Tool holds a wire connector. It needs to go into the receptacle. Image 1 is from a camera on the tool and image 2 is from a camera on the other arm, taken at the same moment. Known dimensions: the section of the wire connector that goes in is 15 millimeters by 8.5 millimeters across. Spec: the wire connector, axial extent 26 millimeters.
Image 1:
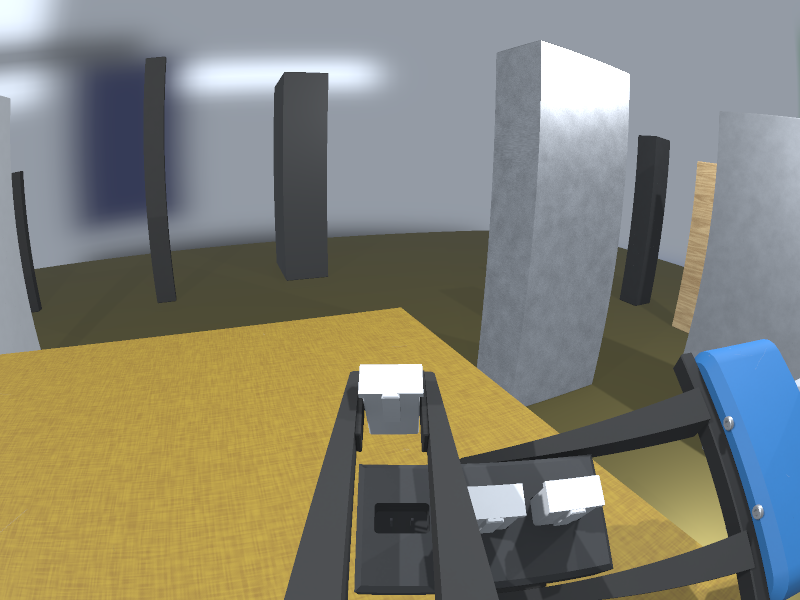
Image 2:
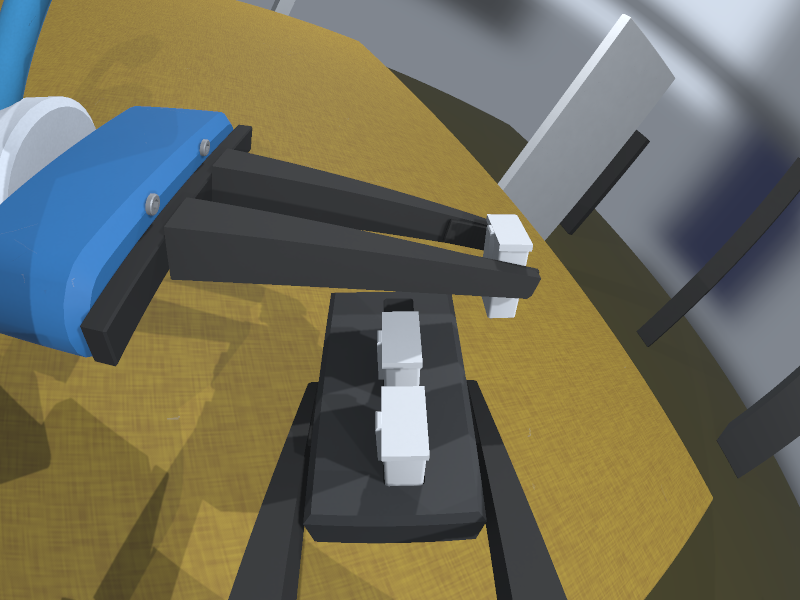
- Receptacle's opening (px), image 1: [402, 518]
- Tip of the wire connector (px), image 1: [394, 422]
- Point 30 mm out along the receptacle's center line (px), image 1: [405, 488]
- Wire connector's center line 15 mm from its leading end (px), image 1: [392, 399]
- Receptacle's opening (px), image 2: [398, 315]
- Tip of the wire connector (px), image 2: [496, 302]
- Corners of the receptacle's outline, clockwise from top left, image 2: [383, 298], [413, 298], [415, 334], [383, 335]
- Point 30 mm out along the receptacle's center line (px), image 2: [399, 230]
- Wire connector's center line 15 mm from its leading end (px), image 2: [503, 261]
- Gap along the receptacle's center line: 3 mm
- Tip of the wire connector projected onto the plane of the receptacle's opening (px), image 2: [494, 308]
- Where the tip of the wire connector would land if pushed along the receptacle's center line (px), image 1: [394, 426]

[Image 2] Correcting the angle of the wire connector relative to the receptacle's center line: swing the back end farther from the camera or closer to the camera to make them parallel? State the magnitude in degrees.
2° closer

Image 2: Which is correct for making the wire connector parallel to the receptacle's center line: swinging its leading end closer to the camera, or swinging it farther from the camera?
Farther

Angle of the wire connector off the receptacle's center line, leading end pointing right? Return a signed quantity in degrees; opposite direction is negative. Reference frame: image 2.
+1

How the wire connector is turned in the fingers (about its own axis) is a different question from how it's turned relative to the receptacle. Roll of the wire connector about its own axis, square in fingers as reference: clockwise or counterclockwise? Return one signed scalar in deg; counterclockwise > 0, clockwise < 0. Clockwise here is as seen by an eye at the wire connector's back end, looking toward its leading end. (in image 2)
0

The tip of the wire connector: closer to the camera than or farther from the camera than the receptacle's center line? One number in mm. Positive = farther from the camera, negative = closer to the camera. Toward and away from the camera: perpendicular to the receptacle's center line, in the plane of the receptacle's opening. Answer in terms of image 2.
+8

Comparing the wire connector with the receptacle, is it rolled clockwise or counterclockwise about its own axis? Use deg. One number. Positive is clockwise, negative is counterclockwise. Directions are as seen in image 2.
0

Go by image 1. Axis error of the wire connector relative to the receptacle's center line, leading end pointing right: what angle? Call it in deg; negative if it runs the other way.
+2
